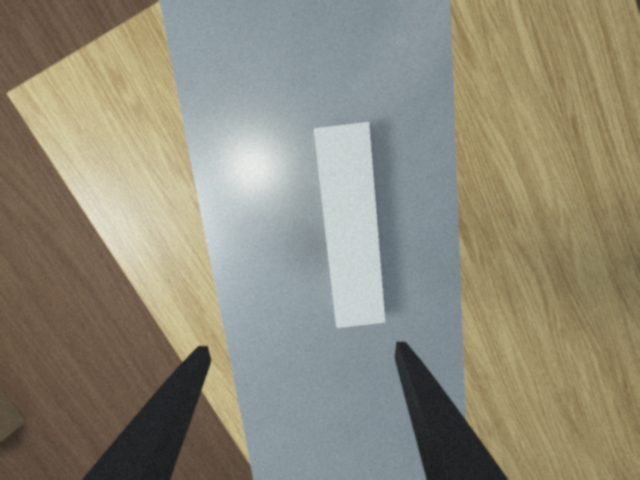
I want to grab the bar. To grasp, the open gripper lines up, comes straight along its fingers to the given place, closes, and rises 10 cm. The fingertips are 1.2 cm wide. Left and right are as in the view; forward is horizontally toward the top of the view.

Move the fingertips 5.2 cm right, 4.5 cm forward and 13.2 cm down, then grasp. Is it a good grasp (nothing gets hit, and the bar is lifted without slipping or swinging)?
Yes

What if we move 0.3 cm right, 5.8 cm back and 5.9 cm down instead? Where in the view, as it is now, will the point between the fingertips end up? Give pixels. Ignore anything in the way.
[311, 379]

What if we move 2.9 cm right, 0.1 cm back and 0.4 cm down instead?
[358, 347]
